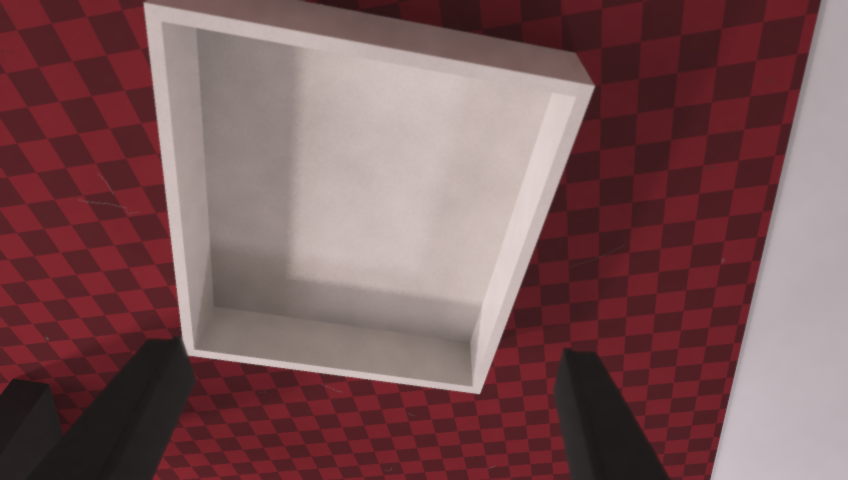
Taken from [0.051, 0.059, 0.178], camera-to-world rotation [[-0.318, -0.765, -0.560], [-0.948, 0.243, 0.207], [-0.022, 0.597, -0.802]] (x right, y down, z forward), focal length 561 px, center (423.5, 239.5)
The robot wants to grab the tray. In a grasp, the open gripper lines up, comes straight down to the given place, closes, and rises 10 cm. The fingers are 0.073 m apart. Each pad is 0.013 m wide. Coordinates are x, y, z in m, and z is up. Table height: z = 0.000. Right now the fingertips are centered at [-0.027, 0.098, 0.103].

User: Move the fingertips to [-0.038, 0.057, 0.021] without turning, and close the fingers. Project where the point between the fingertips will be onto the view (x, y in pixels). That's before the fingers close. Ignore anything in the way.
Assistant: [533, 155]

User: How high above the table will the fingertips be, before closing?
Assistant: 0.021 m

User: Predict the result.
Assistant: It's held firmly, and lifts cleanly.
